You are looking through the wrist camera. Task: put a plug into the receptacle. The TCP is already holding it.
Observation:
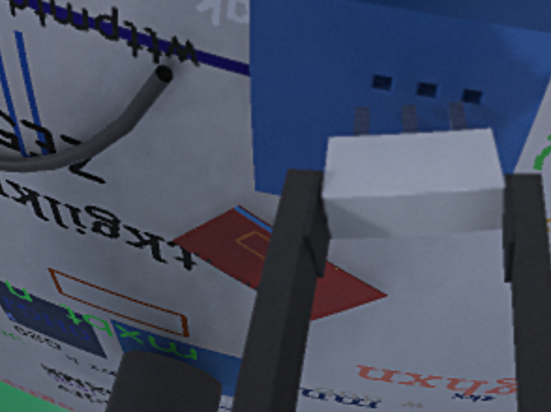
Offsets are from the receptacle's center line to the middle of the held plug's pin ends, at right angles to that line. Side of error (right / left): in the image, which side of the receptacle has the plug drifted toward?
Left
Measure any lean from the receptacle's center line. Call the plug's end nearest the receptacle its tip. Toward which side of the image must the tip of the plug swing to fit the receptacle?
Right
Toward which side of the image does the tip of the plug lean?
Left
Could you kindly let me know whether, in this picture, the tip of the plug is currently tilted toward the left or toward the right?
The tip is tilted toward the left.
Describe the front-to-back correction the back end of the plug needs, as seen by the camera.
Leaning away from the camera
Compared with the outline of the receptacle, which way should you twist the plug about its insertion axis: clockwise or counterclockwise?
Twist it clockwise.
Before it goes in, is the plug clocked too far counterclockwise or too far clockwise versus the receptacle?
counterclockwise
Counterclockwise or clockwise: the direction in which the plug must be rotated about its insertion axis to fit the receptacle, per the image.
clockwise
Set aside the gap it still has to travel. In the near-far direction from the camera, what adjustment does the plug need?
Move it nearer the camera.
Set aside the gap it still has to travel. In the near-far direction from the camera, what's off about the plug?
It's too far from the camera.
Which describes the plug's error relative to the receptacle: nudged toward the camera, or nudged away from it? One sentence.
It's nudged away from the camera.
